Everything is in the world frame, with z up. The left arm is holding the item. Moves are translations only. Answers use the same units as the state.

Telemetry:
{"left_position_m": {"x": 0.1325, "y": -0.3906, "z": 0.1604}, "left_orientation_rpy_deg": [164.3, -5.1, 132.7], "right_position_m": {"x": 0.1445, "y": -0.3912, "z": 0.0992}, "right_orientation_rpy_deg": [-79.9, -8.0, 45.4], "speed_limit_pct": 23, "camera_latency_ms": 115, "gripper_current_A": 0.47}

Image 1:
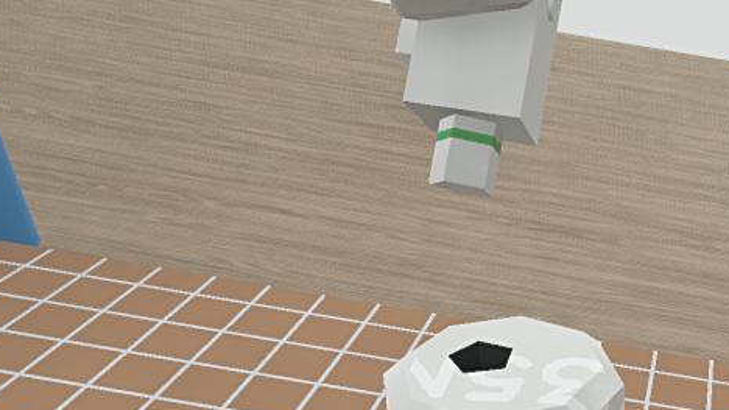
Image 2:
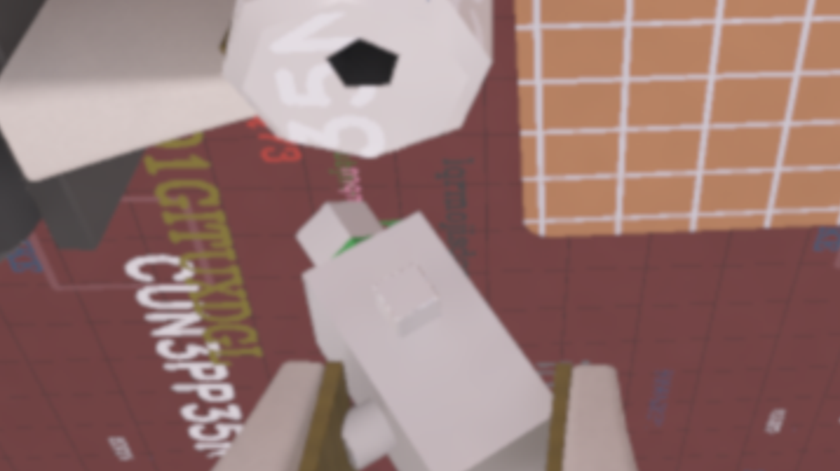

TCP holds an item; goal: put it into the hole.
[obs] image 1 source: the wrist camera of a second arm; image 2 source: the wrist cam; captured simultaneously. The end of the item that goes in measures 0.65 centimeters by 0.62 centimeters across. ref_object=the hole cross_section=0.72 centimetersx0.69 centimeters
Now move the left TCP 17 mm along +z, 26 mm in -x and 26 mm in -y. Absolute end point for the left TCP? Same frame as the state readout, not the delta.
{"x": 0.1065, "y": -0.4166, "z": 0.1774}
